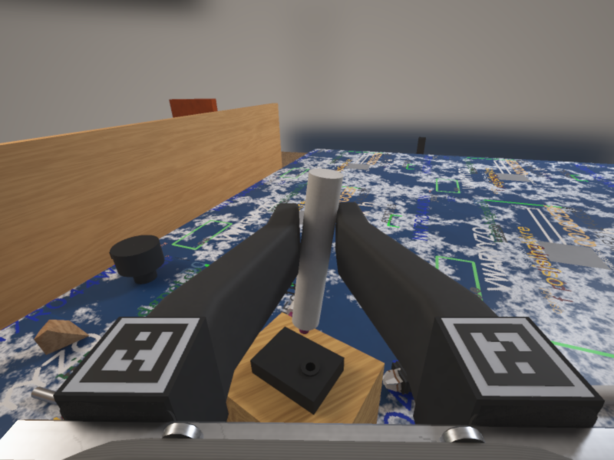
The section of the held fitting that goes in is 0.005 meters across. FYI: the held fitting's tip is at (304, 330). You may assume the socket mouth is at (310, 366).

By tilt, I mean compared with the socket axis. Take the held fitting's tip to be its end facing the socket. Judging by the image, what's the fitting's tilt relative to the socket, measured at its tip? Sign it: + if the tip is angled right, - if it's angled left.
-8°
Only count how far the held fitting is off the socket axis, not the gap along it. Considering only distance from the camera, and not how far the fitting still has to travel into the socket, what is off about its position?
It is too far from the camera
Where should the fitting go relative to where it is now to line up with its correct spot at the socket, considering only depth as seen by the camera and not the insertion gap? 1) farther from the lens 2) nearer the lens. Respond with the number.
2
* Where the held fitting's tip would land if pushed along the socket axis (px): (305, 361)
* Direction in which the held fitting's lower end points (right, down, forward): [-0.11, 0.89, 0.44]
